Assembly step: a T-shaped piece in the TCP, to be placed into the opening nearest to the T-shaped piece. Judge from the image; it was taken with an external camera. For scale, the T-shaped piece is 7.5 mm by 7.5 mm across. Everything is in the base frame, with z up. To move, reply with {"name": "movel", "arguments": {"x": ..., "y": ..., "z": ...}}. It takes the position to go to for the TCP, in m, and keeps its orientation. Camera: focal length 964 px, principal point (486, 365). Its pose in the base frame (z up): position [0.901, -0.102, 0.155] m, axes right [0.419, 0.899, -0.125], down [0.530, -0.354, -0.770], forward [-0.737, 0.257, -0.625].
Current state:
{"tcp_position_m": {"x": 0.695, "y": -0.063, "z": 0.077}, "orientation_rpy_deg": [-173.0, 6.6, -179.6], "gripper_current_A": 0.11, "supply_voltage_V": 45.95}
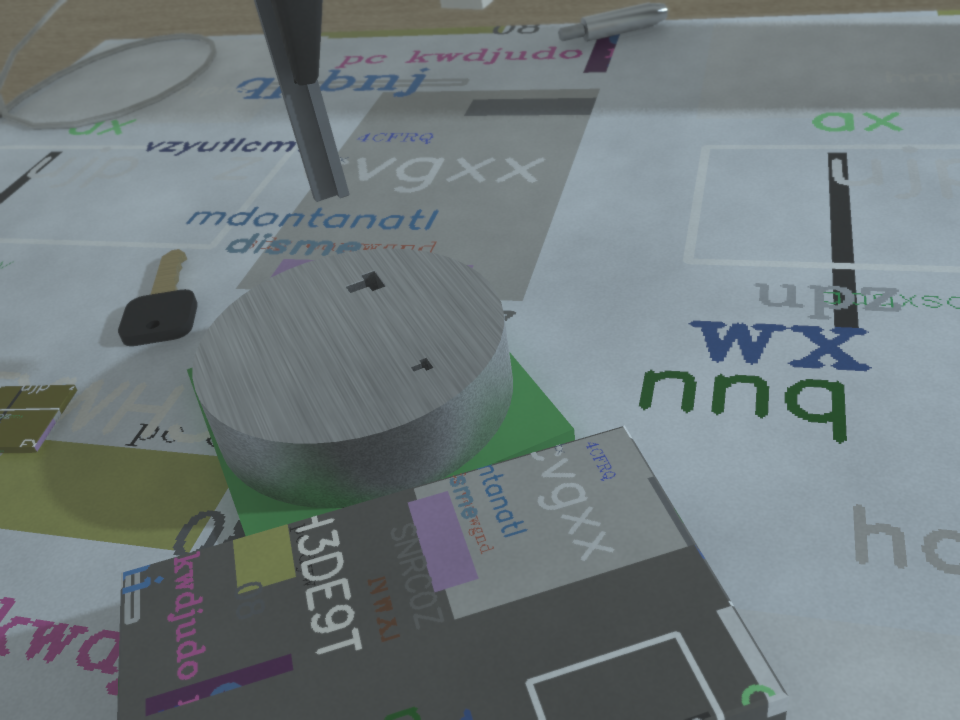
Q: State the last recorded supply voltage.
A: 45.95 V
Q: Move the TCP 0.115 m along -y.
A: {"name": "movel", "arguments": {"x": 0.695, "y": -0.178, "z": 0.077}}
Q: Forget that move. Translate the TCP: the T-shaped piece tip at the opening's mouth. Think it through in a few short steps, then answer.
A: Now at {"x": 0.695, "y": -0.063, "z": 0.077}
Move by {"x": 0.000, "y": 0.003, "z": -0.026}
x: 0.695 + 0.000 = 0.695
y: -0.063 + 0.003 = -0.060
z: 0.077 - 0.026 = 0.051
=> {"name": "movel", "arguments": {"x": 0.695, "y": -0.060, "z": 0.051}}
